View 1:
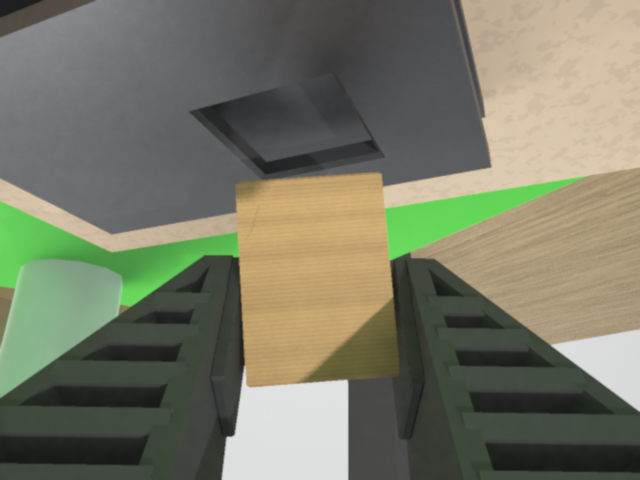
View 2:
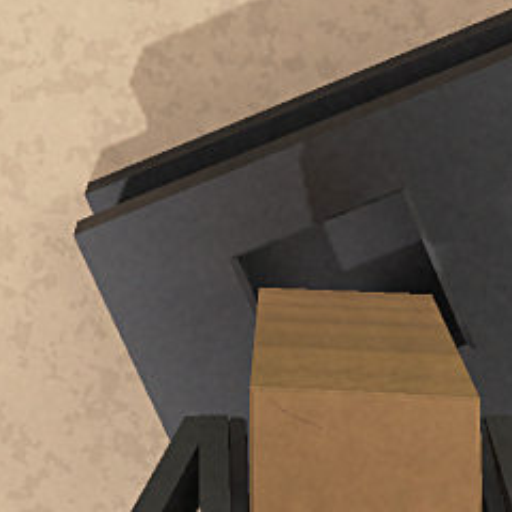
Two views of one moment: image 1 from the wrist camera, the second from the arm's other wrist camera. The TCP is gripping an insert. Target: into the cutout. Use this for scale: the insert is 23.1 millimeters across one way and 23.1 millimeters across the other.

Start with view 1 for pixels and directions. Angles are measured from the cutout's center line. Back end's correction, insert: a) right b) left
b
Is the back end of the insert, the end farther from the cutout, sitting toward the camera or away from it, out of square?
Away from it
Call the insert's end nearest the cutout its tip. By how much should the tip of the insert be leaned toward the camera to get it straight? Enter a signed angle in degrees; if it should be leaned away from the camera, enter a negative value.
-13.8°
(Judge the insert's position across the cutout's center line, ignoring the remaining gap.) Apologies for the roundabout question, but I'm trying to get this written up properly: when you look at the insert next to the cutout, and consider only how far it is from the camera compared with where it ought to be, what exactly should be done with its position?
Move it farther from the camera
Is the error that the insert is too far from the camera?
No
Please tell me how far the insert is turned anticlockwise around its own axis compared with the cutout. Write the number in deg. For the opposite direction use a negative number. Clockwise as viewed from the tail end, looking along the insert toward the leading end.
-23.2
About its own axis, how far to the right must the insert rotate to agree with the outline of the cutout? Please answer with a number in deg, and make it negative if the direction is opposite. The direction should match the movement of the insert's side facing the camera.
-23.2
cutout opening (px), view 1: (293, 136)
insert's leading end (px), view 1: (308, 192)
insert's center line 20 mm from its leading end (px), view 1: (317, 305)
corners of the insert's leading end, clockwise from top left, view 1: (238, 181), (378, 172), (364, 201), (253, 209)
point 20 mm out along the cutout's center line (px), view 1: (289, 231)
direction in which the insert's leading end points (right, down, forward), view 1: [-0.08, -0.99, 0.14]
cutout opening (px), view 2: (353, 305)
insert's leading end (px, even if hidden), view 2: (345, 380)
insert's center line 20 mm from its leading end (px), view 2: (356, 457)
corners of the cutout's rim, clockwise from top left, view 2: (237, 261), (403, 194), (468, 348), (305, 412)
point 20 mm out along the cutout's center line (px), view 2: (379, 399)
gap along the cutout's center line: 13.3 mm
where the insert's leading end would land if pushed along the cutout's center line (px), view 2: (331, 319)
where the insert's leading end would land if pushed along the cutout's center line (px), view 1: (310, 129)
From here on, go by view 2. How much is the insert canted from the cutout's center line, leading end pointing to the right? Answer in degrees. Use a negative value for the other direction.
1.6
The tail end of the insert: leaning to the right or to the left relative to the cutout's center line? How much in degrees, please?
1.6° left
